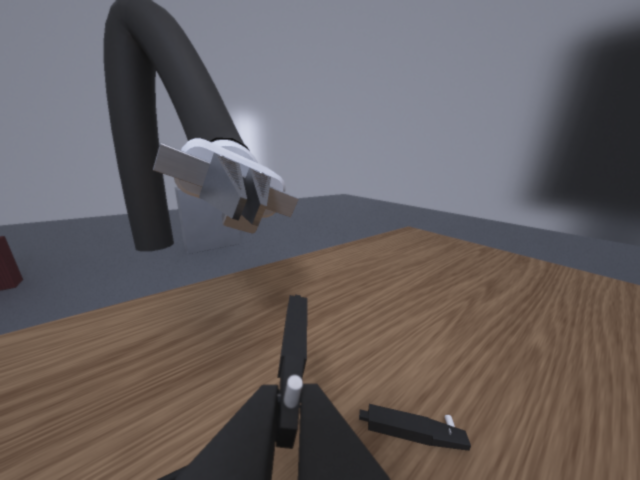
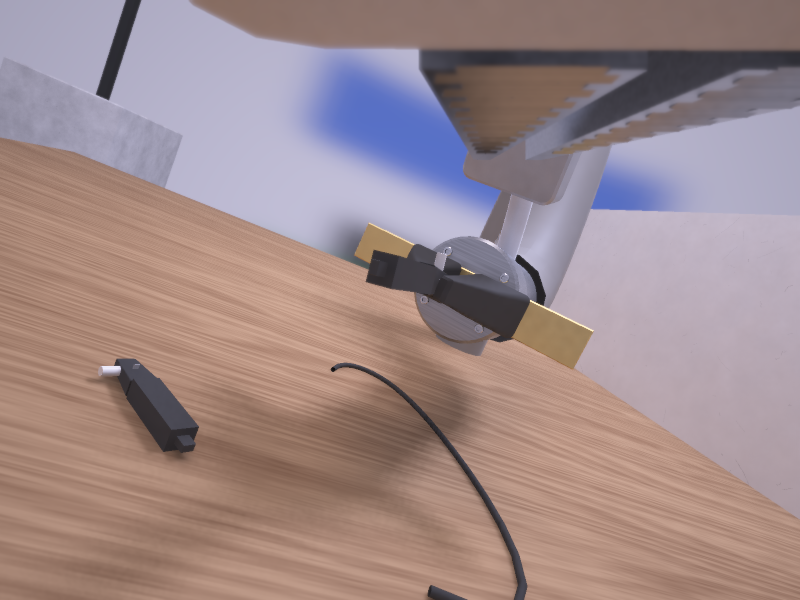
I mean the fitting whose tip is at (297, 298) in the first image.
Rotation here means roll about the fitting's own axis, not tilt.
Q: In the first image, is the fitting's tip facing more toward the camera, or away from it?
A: Away

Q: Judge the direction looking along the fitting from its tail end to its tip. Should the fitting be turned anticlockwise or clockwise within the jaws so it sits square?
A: Anticlockwise
